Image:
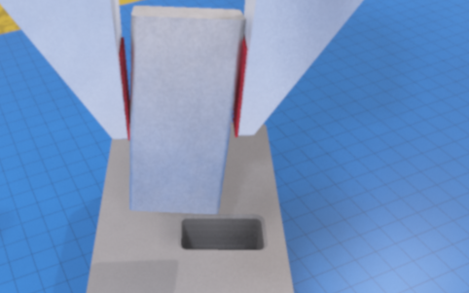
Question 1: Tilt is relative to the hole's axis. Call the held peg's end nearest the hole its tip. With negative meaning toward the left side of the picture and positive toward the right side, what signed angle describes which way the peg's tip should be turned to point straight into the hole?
+3.6°
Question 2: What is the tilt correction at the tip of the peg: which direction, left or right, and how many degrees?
Right, 3.6°
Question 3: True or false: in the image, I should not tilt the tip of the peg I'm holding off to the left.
True
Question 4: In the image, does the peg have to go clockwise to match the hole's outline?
Yes.
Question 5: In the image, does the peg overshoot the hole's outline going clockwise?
No.
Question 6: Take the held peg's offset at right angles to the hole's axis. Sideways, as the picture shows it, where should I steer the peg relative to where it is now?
Further right
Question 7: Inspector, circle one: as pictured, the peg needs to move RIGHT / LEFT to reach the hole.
Right
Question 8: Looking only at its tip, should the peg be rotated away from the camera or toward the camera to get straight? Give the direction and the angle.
Away from the camera, 14.5°
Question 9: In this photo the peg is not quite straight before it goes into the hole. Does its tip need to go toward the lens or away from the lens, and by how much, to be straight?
Away from the lens, 14.5°
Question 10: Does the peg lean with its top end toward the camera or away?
away
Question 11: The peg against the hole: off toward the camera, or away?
toward the camera
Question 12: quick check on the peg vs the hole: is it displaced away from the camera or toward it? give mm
toward the camera, 6.7 mm
